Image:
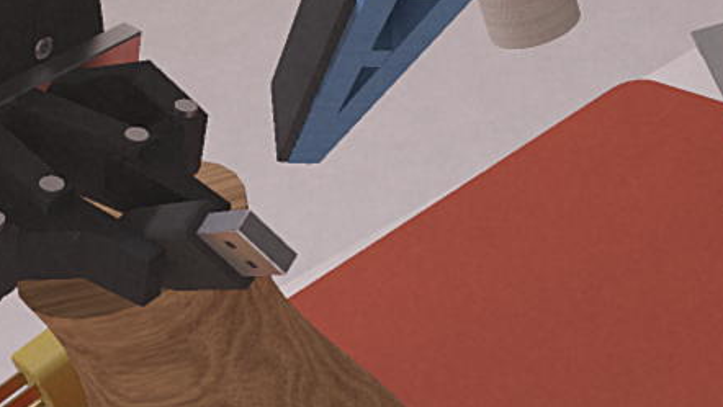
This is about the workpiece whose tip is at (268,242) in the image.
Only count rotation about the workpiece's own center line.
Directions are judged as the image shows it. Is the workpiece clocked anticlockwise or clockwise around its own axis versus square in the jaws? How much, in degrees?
Anticlockwise, 25 degrees
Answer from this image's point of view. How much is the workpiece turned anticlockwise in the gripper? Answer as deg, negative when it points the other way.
+25
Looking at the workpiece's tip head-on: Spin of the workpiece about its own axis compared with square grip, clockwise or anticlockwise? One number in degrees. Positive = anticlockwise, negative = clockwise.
+25
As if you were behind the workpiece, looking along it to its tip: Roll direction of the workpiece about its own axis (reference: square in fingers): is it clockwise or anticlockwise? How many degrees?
Clockwise, 25 degrees
